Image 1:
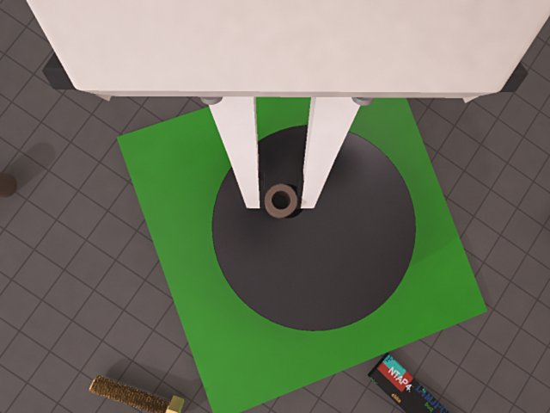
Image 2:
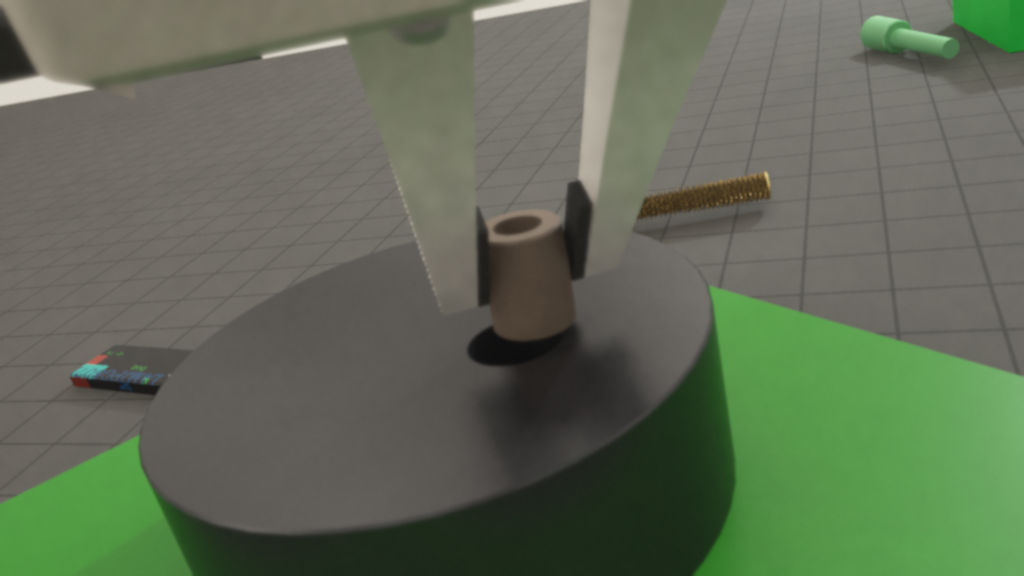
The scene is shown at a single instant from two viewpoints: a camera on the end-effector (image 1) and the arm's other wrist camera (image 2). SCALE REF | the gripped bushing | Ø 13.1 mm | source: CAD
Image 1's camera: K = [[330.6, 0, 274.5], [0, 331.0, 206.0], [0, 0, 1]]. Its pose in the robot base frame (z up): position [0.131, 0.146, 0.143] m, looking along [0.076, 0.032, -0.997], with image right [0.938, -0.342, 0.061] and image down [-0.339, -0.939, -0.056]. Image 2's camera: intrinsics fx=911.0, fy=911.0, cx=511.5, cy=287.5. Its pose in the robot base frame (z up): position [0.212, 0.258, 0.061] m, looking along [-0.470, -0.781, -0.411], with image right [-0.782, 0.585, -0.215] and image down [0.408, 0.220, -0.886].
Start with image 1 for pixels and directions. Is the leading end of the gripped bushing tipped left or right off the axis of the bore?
right

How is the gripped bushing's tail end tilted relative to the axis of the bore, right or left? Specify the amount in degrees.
left, 2°

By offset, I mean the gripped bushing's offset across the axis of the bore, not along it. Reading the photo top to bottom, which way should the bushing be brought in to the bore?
Toward the top

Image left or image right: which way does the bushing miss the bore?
Image left
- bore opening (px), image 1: (288, 201)
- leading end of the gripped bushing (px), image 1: (279, 203)
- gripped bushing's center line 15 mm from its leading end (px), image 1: (280, 200)
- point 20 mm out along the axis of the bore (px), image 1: (293, 197)
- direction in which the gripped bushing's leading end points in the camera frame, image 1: [-0.02, 0.06, 1.00]
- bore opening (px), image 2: (515, 340)
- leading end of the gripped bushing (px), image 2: (535, 319)
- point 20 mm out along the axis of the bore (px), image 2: (485, 221)
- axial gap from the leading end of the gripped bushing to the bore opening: 1.8 mm
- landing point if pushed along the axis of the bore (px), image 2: (537, 329)
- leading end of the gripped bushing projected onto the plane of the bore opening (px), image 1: (279, 203)
